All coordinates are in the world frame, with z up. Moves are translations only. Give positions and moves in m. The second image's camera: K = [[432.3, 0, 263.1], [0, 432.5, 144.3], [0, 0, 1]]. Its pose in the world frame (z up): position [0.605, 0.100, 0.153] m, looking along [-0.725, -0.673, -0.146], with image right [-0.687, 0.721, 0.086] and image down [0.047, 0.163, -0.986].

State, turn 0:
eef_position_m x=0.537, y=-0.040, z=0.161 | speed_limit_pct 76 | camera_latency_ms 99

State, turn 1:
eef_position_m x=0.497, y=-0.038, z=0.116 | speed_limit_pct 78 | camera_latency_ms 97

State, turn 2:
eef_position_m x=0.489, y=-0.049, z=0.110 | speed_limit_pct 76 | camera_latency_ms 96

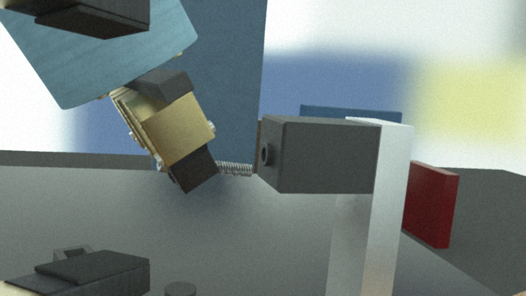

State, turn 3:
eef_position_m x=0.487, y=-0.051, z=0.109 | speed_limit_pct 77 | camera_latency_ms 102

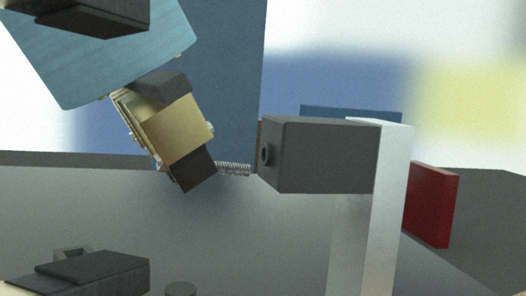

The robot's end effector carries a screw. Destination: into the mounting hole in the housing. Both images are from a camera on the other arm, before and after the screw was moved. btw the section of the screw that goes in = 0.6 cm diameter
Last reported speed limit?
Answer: 77%
